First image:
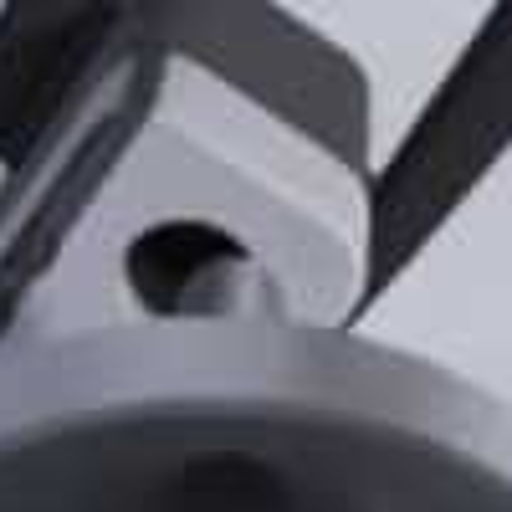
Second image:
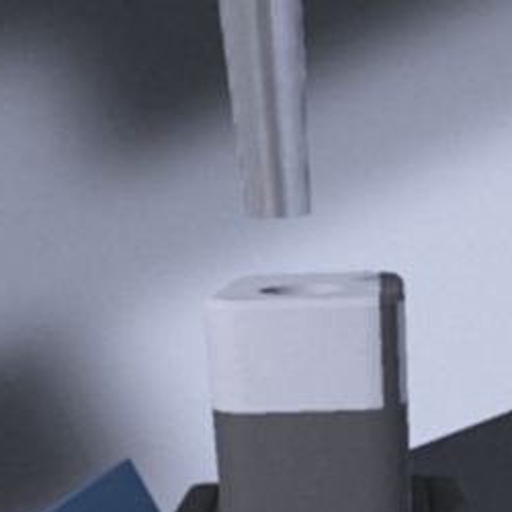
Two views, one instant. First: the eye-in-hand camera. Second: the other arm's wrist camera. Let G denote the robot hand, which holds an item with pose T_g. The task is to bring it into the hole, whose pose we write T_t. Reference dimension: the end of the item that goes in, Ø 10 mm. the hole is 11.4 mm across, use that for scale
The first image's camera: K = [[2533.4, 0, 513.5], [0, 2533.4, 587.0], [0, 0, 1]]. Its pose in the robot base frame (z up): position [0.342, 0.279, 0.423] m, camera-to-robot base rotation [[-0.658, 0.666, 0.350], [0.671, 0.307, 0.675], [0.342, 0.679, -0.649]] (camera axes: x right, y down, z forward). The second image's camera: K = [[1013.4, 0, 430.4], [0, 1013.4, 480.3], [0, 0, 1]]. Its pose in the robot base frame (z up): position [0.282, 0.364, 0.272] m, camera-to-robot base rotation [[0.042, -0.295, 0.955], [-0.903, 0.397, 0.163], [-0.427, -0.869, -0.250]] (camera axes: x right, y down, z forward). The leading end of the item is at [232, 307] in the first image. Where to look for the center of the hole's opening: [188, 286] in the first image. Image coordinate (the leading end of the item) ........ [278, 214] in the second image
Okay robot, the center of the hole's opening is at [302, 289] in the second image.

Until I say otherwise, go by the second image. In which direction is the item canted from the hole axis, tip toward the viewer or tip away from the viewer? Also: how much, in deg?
4° away
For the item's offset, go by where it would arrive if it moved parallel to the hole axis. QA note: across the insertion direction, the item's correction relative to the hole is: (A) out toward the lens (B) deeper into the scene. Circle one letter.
B
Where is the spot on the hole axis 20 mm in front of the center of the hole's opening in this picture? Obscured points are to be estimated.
[293, 125]
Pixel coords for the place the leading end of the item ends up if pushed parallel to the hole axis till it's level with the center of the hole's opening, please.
[284, 293]
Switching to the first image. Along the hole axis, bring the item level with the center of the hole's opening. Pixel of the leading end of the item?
[239, 259]
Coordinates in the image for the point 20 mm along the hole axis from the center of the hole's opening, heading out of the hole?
[168, 395]
